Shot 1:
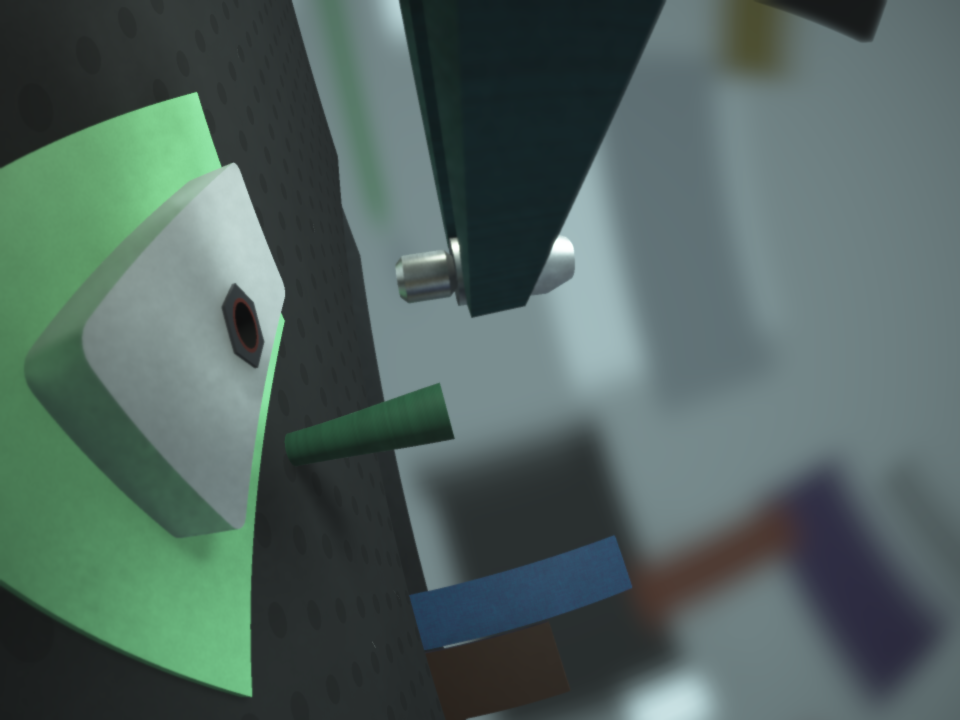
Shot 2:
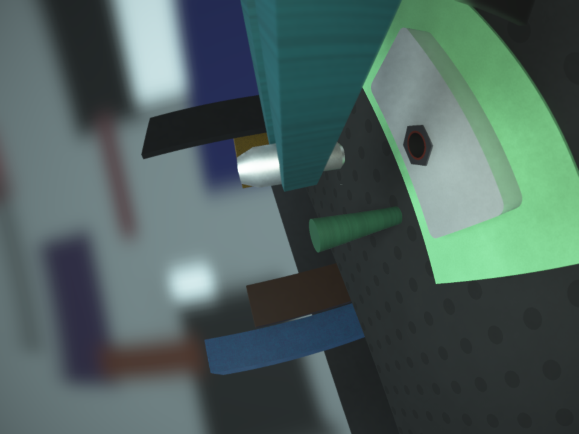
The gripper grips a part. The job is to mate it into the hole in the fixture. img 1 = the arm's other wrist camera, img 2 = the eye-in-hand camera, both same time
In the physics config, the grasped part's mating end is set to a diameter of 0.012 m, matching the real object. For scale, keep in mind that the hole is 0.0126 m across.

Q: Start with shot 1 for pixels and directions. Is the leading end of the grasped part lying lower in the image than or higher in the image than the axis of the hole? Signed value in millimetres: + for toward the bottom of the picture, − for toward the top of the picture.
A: 0
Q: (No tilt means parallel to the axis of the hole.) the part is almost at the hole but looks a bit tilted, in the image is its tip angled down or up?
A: its tip is angled up.
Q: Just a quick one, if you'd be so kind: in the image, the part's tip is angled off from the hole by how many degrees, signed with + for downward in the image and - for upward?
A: -5°
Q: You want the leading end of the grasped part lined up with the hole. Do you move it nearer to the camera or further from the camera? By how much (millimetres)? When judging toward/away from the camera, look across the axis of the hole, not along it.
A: 0 mm
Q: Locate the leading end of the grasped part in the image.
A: [398, 280]
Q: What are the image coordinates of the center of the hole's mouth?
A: [246, 325]
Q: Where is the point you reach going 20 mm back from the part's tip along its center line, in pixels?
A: [477, 269]
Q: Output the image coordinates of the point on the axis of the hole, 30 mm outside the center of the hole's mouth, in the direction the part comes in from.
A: [353, 293]
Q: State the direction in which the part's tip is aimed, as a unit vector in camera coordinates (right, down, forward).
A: [-0.98, 0.16, -0.10]
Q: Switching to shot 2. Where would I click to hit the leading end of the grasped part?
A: [341, 154]
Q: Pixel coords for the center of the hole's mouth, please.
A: [416, 145]
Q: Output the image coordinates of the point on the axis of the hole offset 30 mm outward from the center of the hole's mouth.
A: [365, 151]
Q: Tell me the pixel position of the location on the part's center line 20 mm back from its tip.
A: [296, 161]
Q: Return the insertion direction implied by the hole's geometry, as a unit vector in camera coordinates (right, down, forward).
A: [0.96, -0.21, 0.17]
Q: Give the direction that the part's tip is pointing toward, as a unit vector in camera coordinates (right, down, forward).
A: [0.98, -0.17, 0.08]
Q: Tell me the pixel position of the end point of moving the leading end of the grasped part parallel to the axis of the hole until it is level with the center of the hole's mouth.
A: [416, 145]
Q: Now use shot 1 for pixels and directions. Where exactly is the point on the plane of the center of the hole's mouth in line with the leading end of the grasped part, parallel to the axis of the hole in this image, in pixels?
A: [246, 325]
